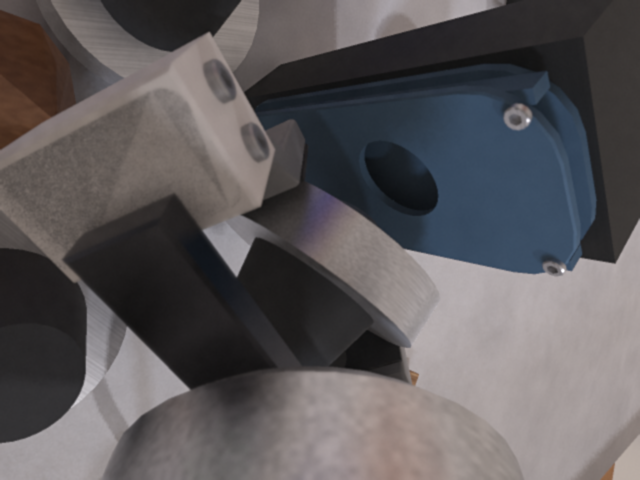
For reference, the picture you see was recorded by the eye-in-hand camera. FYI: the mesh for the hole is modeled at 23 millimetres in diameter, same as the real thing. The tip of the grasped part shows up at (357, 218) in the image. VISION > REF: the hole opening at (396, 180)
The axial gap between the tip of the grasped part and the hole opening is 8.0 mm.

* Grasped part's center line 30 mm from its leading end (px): (291, 311)
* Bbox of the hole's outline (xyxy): [359, 140, 438, 216]
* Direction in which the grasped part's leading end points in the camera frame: [0.57, -0.79, 0.21]
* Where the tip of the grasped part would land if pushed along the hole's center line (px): (375, 199)
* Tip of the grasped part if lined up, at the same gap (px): (377, 200)
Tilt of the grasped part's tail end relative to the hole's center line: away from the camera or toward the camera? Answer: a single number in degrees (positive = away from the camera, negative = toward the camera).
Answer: 12
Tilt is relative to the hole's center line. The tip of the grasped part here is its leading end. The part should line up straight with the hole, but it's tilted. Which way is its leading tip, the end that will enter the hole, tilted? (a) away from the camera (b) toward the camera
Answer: b
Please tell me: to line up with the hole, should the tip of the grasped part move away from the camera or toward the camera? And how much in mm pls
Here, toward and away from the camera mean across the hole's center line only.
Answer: Toward, 13 mm
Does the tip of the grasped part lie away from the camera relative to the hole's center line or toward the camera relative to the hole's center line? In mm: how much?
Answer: Away, 13 mm
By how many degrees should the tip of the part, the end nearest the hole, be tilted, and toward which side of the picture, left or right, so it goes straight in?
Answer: 7° to the right
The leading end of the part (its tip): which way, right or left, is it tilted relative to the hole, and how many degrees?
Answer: Left, 7°
